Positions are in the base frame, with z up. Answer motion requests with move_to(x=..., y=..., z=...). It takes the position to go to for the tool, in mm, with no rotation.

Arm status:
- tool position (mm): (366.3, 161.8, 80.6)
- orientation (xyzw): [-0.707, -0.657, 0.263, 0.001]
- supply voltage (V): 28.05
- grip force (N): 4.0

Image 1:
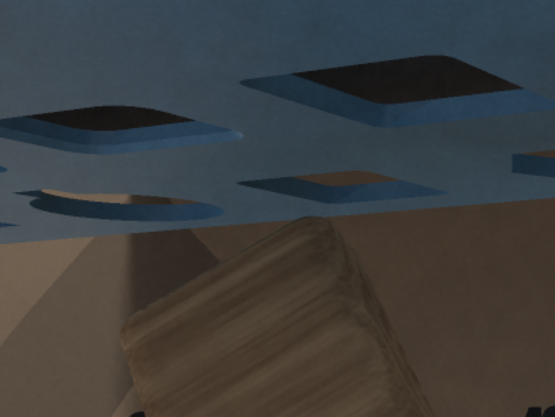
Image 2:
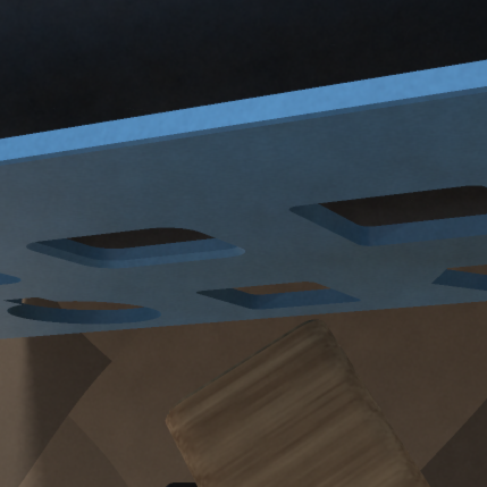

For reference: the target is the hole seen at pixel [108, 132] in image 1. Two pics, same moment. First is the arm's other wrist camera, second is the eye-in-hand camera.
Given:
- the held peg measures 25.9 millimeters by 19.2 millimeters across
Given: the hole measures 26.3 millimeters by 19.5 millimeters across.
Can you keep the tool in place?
move_to(x=366.3, y=161.8, z=80.6)
